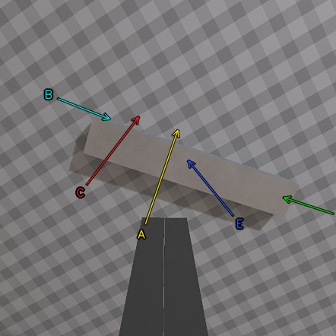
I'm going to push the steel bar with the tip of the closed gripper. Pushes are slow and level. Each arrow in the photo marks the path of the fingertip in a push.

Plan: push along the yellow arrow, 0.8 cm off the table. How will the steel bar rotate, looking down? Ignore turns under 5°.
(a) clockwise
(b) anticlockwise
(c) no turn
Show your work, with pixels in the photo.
The push goes from [145, 224] to [177, 130].
In the photo, it goes mostly up.
The center of mass is at [191, 167].
The push's line passes left of the center of mass.
Pushing up, left of the center of mass, turns it clockwise.
Answer: a
